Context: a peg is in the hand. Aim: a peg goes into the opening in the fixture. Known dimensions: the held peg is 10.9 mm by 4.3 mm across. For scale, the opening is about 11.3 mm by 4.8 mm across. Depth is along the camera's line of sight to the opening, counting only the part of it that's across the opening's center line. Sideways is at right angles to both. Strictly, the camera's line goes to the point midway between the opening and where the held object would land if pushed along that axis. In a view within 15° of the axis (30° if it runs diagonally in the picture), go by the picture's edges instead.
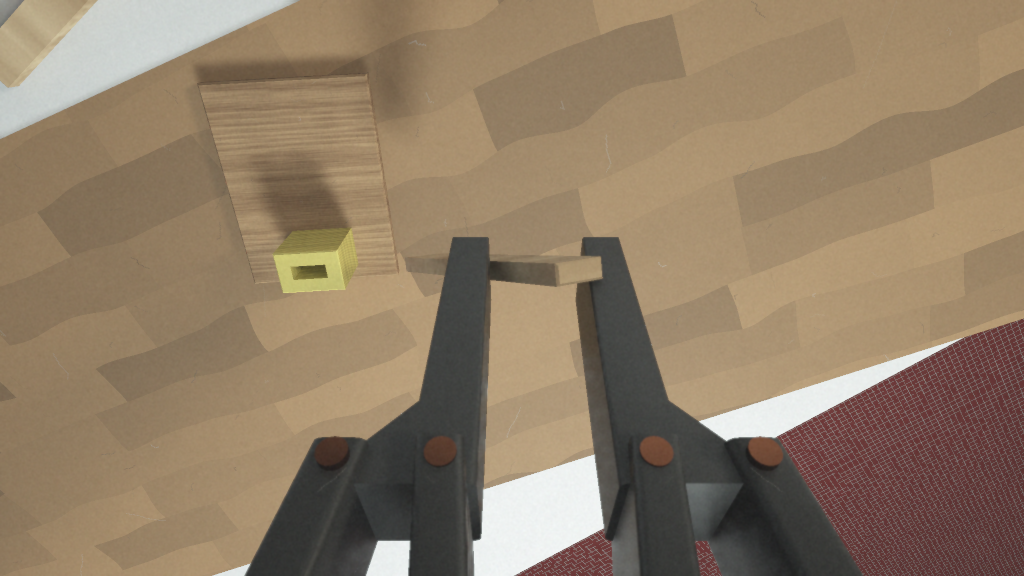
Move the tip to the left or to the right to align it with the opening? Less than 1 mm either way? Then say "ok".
left

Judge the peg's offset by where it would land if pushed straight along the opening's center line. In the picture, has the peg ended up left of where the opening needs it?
No

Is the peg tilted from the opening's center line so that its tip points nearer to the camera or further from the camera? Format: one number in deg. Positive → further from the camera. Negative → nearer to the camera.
33

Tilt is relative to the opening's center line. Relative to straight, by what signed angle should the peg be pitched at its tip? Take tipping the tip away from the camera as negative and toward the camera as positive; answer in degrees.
+33°

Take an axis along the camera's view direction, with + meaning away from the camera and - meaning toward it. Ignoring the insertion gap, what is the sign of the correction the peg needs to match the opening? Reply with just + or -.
+

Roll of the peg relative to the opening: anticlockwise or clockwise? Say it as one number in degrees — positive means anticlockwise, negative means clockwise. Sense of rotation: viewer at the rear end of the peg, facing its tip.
-3

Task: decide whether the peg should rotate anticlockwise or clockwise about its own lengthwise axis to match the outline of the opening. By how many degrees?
anticlockwise, 3 degrees

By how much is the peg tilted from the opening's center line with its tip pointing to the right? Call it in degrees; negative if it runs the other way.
-15

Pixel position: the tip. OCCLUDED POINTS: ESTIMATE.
(421, 262)

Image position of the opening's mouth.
(309, 272)

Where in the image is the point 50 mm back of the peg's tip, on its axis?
(500, 266)

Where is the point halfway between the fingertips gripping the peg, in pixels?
(534, 270)

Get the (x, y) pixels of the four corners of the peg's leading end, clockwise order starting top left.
(405, 258), (435, 255), (436, 265), (407, 269)

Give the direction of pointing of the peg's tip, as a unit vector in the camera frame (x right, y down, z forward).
[-0.51, -0.06, 0.86]

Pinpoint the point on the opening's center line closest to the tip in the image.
(302, 282)

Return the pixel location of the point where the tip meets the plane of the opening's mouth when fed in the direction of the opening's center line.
(424, 253)

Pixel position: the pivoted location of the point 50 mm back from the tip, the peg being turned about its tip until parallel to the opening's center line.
(398, 350)

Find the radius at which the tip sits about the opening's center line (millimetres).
38.3 mm
